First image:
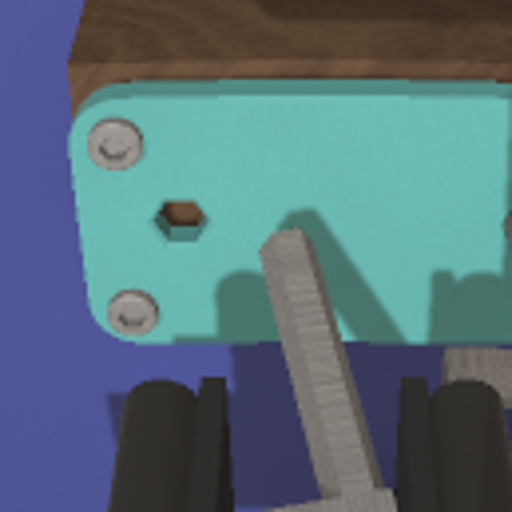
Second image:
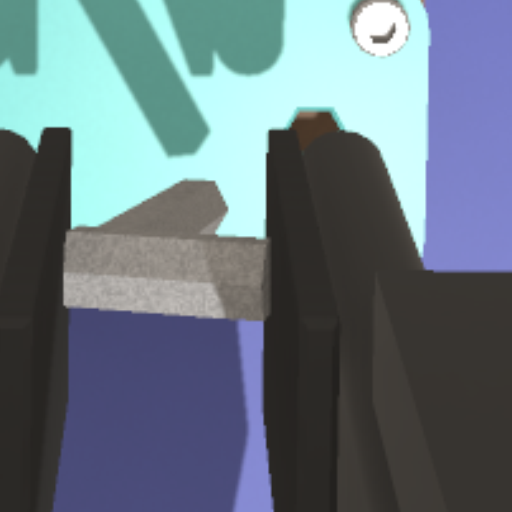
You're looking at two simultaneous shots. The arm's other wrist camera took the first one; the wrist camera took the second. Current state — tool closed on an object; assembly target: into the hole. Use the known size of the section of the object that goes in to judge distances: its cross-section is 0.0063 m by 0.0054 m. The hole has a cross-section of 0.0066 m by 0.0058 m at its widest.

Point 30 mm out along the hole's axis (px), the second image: (345, 259)
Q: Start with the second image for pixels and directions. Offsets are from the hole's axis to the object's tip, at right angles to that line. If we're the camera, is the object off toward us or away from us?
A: away from us
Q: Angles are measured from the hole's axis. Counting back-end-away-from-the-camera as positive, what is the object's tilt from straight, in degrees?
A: -16.4 degrees
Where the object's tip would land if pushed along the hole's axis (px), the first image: (286, 197)
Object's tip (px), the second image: (199, 207)
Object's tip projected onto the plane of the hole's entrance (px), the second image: (198, 171)
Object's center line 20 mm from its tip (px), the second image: (154, 237)
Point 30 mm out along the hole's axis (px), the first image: (158, 387)
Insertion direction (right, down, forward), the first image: [0.00, -0.72, 0.69]
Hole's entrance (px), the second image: (314, 138)
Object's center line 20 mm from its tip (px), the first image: (324, 388)
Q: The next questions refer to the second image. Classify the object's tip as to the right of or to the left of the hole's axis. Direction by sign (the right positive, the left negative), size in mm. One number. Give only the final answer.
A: -13.0
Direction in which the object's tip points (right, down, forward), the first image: [-0.21, -0.85, 0.47]
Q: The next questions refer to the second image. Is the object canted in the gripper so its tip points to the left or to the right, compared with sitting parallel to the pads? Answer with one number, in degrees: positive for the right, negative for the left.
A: 12.4
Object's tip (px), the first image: (285, 244)
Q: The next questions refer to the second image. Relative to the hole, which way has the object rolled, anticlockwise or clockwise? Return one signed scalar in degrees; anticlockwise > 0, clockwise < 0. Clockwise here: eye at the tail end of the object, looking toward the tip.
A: 0.0
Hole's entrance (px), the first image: (180, 224)
